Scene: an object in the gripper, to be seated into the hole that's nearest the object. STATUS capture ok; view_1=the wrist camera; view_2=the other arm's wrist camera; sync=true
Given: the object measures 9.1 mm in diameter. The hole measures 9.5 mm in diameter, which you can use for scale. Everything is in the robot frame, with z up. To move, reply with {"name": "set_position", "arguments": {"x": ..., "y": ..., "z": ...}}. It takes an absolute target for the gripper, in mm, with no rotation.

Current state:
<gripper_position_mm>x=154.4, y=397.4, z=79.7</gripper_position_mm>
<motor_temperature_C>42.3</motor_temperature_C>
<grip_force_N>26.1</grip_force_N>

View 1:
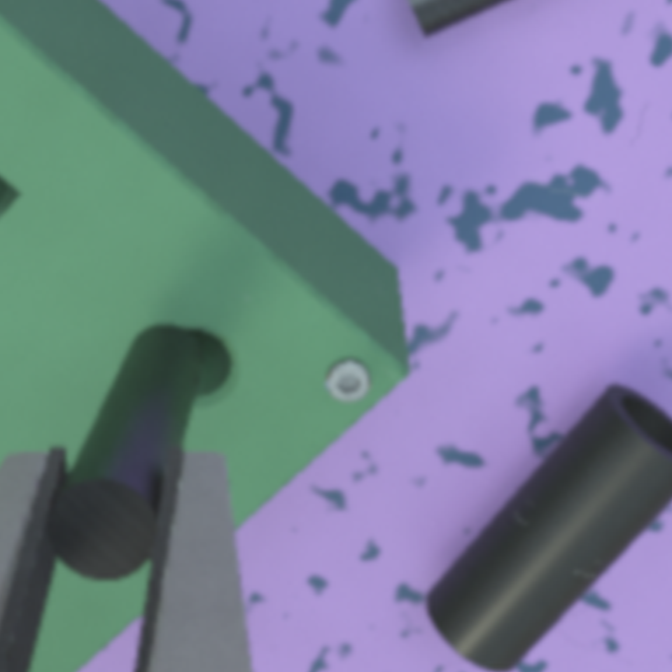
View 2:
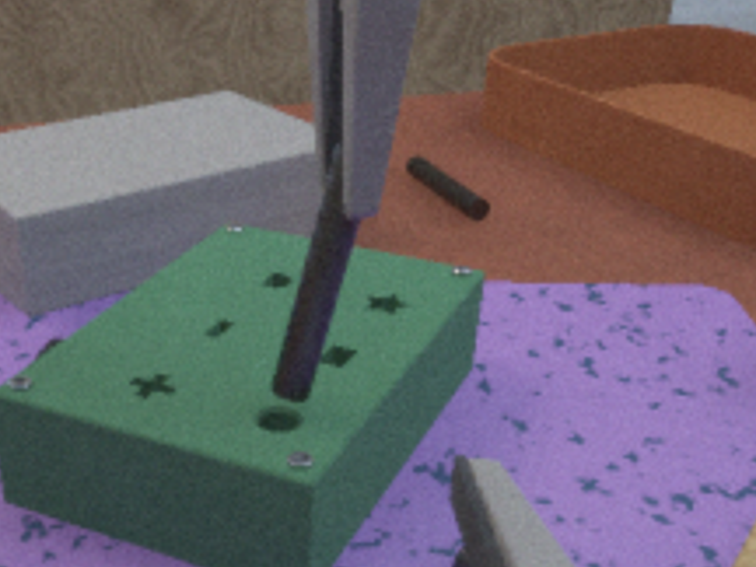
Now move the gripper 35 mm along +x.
{"name": "set_position", "arguments": {"x": 189.4, "y": 397.4, "z": 79.7}}
